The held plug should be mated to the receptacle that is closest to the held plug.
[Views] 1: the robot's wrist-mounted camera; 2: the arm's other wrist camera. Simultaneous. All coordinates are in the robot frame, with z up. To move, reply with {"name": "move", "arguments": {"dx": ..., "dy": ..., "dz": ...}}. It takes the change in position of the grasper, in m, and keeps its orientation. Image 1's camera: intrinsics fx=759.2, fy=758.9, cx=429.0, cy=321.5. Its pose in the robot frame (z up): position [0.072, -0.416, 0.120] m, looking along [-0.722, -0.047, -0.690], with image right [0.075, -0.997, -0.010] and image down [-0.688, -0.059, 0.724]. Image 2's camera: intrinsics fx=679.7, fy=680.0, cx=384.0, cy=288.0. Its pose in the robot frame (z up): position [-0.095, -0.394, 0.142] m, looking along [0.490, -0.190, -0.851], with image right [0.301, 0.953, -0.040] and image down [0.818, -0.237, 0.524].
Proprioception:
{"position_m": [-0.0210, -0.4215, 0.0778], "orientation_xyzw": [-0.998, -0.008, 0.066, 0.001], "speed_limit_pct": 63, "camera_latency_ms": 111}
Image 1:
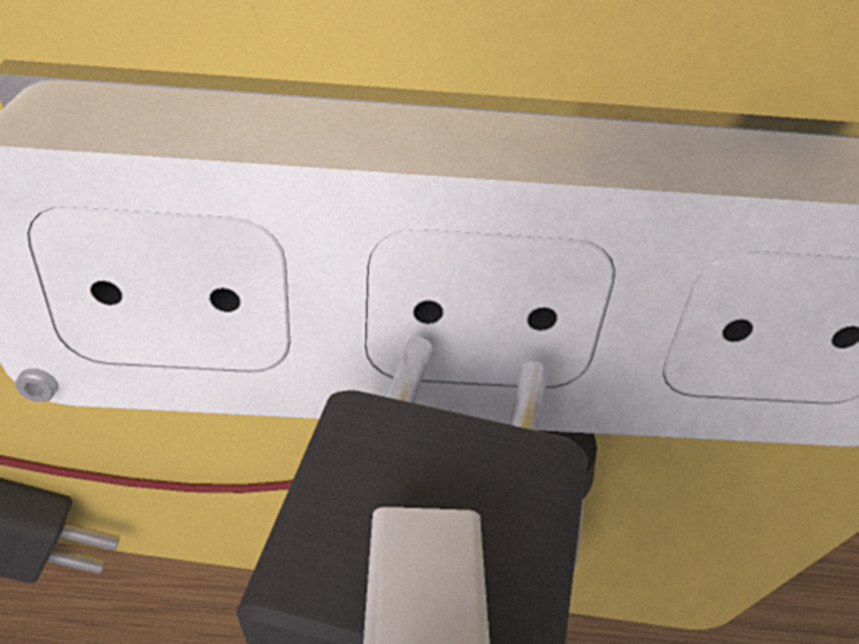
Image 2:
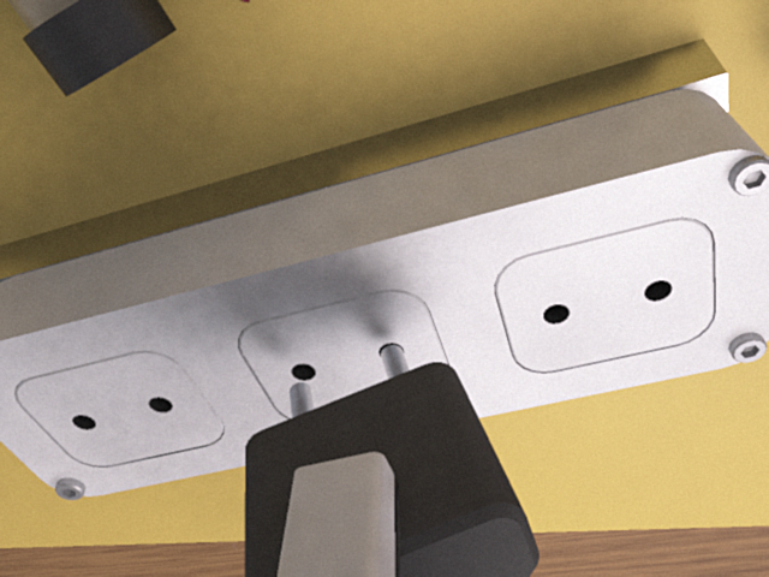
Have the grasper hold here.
{"name": "move", "arguments": {"dx": 0.0000, "dy": 0.0000, "dz": 0.0000}}
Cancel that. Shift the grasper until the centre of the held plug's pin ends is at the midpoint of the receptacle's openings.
{"name": "move", "arguments": {"dx": 0.0026, "dy": -0.0013, "dz": -0.0066}}
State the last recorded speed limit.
63%
